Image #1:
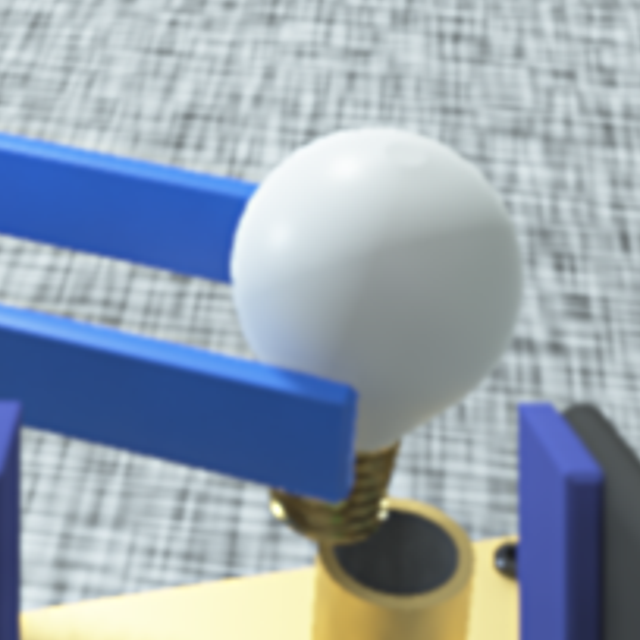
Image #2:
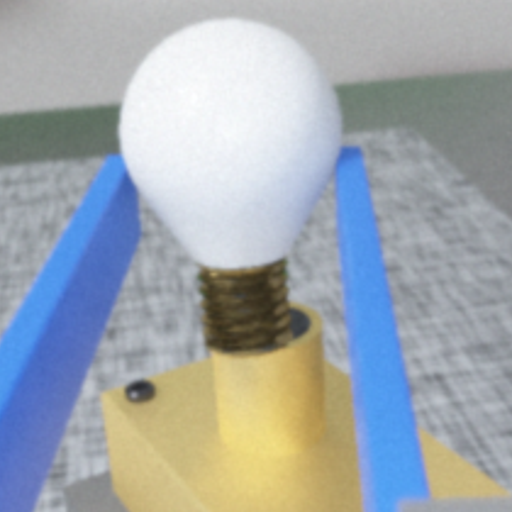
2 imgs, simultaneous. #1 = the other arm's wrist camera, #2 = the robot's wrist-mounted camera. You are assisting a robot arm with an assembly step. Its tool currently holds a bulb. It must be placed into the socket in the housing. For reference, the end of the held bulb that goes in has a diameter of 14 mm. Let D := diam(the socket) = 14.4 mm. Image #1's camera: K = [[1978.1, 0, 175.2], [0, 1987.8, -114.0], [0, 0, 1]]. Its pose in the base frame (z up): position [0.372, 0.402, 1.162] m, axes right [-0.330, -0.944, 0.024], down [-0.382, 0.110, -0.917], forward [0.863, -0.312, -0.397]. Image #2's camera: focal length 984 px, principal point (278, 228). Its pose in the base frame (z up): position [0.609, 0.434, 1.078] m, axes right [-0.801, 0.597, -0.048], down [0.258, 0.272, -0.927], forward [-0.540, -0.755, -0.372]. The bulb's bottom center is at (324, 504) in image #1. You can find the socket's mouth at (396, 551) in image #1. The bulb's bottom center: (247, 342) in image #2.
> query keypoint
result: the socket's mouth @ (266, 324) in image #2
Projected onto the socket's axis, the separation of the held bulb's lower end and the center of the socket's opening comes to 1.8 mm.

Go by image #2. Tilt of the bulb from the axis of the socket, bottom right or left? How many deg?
1 degree right
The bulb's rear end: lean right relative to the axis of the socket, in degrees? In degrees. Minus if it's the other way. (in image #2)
-1
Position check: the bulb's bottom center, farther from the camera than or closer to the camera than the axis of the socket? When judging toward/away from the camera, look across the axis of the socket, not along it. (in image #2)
Closer
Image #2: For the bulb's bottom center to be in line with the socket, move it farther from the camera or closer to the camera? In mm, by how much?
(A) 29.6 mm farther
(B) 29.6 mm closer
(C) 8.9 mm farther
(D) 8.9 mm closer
C
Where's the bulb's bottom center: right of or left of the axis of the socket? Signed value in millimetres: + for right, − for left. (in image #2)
-3.1
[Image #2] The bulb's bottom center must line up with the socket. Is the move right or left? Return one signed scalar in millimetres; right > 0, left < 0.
3.1
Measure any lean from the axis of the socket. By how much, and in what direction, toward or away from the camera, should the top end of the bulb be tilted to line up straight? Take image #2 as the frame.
7° toward the camera
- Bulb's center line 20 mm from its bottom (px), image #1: (356, 365)
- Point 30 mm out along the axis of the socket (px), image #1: (415, 330)
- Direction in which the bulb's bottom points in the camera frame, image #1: [-0.15, 0.90, 0.41]
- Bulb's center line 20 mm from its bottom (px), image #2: (238, 214)
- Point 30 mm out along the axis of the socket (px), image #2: (256, 145)
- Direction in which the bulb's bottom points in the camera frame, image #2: [0.06, 0.97, 0.25]
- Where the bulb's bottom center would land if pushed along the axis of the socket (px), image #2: (248, 352)
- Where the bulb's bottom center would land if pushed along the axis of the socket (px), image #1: (323, 517)
